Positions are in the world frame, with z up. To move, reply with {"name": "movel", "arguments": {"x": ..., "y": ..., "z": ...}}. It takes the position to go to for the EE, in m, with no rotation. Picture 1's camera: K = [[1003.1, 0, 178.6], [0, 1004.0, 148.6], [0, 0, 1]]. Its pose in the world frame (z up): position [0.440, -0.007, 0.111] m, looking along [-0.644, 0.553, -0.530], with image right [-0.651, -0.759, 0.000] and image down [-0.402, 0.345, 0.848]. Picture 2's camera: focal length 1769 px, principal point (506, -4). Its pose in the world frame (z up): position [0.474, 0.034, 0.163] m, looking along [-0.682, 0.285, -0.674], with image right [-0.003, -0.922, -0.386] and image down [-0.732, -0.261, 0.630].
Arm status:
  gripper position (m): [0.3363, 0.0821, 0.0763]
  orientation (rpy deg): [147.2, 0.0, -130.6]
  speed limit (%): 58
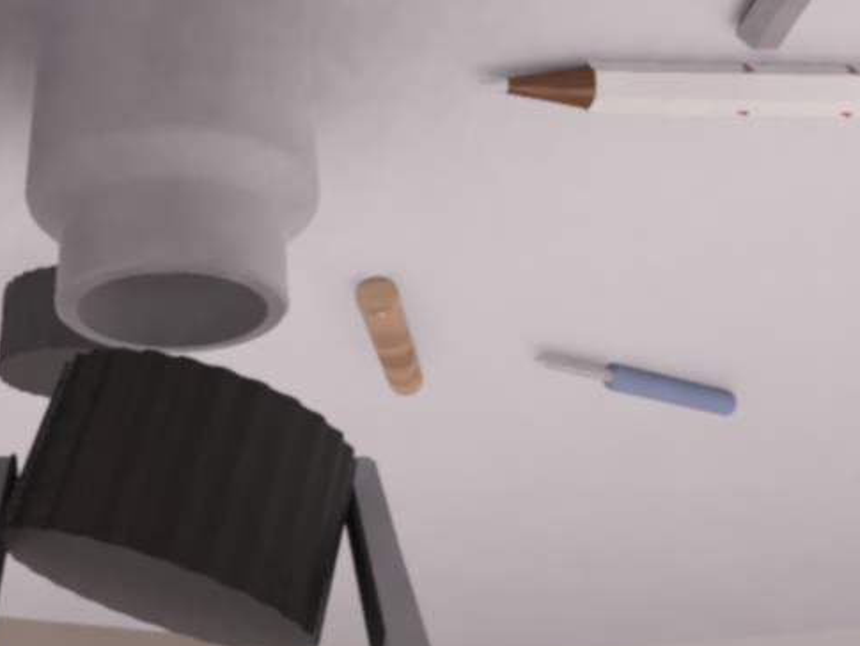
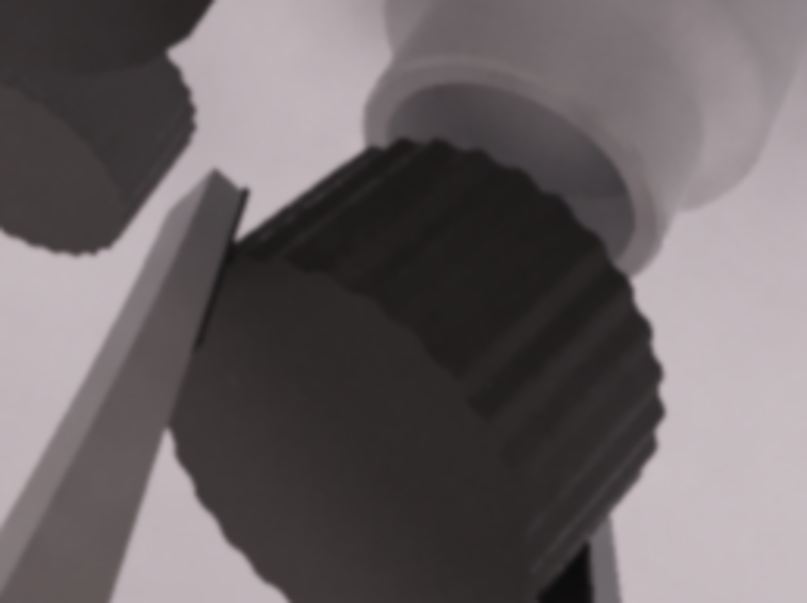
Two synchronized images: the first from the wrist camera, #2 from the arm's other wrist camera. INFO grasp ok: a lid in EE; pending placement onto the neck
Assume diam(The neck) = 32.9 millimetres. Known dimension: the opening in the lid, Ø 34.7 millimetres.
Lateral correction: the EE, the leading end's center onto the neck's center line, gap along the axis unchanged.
{"name": "movel", "arguments": {"x": 0.3391, "y": 0.0855, "z": 0.0763}}

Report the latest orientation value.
[147.2, 0.0, -130.6]
